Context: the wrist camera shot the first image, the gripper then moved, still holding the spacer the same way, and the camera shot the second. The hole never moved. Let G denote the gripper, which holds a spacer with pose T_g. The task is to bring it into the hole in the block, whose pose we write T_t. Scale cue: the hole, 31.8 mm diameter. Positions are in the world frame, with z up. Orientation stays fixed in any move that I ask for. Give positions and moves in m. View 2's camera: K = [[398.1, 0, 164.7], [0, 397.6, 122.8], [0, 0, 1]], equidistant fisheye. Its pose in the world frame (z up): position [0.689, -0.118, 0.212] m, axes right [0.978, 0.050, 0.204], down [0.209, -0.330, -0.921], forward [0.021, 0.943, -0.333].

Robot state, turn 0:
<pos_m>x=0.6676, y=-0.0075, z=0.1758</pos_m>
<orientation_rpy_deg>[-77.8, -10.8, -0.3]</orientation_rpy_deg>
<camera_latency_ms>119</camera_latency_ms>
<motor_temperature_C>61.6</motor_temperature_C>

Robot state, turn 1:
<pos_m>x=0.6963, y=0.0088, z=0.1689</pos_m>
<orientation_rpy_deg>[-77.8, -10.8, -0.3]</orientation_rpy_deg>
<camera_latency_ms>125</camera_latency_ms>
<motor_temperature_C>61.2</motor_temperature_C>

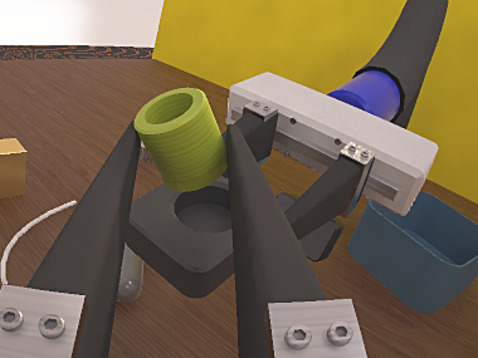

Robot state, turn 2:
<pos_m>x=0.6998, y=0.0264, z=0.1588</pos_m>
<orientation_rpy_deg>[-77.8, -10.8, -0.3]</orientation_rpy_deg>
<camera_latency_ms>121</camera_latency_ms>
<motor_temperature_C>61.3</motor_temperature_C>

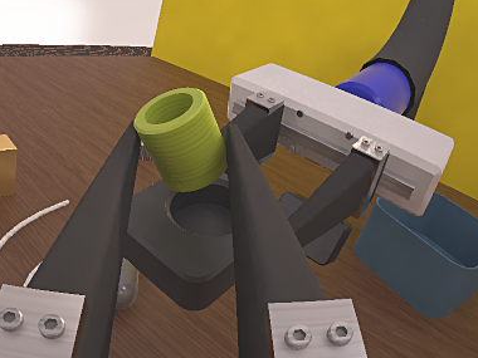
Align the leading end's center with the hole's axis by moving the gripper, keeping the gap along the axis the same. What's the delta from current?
x=0.0063, y=-0.0061, z=-0.0001

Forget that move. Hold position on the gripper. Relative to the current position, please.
x=0.0000, y=0.0000, z=0.0000

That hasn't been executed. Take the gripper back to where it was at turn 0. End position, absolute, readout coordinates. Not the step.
x=0.6676, y=-0.0075, z=0.1758
